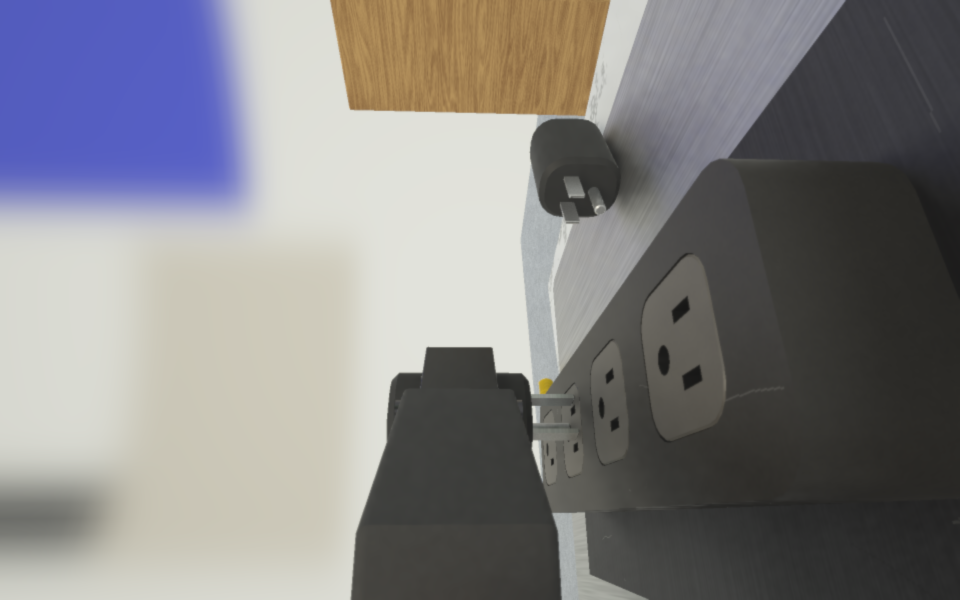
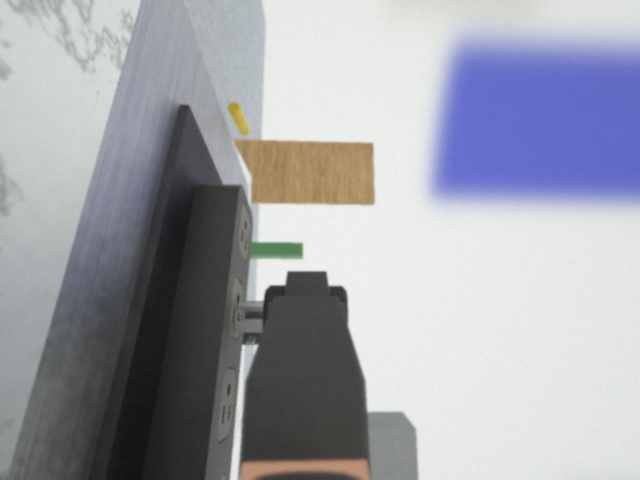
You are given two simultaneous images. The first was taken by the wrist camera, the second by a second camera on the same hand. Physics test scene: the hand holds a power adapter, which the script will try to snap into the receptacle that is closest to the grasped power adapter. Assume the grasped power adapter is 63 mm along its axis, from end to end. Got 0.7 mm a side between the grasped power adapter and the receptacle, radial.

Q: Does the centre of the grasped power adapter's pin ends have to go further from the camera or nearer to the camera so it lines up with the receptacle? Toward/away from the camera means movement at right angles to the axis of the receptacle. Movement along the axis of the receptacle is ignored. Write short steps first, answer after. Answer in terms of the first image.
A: The first image: tip at [572, 423], receptacle at [571, 431]
The second image: tip at [237, 316], receptacle at [237, 308]
Let g be the gap along the axis, d the offset away from the first image's camera, and s the offset downward in the first image
s ≈ -2.7 mm
In the first image it looks -0.6 mm out along the axis: 0.98 g + 0.21 d = -0.6
In the second image it looks 4.5 mm across the axis (down is positive): -0.94 d - 0.35 s = 4.5
Solving: g = 0.2 mm, d = -3.8 mm
Answer: further
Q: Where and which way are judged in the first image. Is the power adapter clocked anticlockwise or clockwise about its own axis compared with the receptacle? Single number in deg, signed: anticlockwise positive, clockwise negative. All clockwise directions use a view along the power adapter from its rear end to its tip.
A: 15
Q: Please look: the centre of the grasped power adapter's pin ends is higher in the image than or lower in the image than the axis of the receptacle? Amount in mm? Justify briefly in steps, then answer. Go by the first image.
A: Tip at [572, 423], receptacle at [571, 431]
Gap along the axis ≈ 0.2 mm
Pushed straight in, it lands at [573, 423]
Its miss has a component of 7.9 px toward the top of the picture
Scale that way ≈ 2.89 px/mm
Offset = 7.9 / 2.89 = 2.7 mm
Answer: higher, 2.7 mm
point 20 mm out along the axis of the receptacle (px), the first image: [516, 431]
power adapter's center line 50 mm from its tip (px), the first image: [431, 423]
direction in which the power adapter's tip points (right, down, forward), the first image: [1.00, 0.01, 0.04]
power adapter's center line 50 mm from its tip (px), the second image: [322, 316]
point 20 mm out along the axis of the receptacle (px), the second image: [271, 308]
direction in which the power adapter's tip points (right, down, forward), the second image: [-1.00, -0.01, -0.04]
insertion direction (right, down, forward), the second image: [-1.00, -0.01, -0.04]
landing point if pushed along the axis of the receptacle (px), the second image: [237, 316]
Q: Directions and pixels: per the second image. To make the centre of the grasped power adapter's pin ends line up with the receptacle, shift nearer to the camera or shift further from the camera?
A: nearer
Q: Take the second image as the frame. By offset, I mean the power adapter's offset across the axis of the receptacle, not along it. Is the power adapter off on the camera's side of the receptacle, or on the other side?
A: the other side
